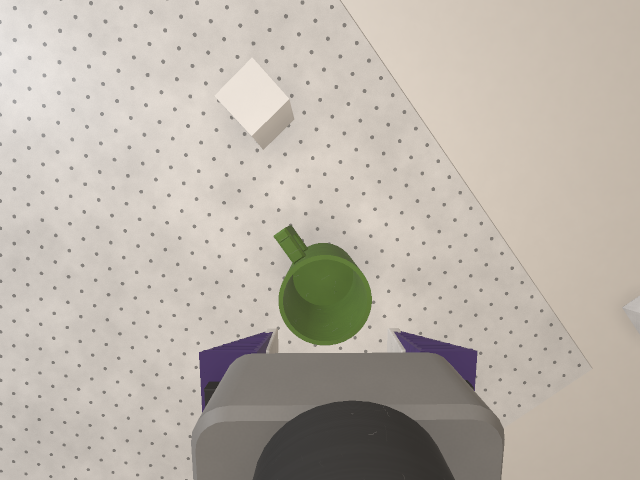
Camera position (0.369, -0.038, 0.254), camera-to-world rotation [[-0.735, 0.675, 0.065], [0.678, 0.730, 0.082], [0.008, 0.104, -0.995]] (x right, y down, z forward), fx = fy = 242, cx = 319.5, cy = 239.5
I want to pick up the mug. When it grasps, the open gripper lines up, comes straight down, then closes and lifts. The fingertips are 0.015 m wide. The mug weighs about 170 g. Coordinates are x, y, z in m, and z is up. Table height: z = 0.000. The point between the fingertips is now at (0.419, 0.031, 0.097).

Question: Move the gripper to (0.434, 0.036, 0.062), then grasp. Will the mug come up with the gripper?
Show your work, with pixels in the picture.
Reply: Open fingertips: (276, 334) and (365, 334)
Their height above the table: 0.062 m
Way in: clear.
The fingers overlap it by 0.015 m from their tips.
They meet a corner or a slope.
That's too steep for friction to hold.
Answer: No.
